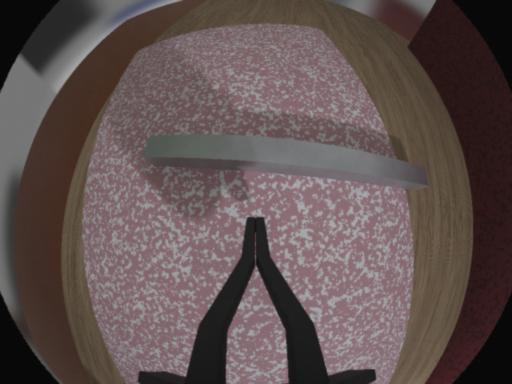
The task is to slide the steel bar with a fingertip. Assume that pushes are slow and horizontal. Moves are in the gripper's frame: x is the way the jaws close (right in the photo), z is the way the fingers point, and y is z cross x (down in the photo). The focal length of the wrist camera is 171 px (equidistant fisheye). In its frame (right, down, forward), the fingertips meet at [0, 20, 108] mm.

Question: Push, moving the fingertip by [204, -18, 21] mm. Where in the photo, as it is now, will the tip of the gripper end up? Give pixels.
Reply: [435, 184]

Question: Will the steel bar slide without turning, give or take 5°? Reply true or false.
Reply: true
